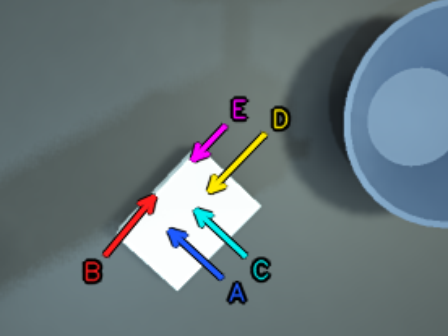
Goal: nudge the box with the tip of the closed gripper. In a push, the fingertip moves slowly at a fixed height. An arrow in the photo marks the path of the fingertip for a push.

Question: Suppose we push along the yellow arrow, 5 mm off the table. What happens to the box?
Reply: It slides along with almost no turn.
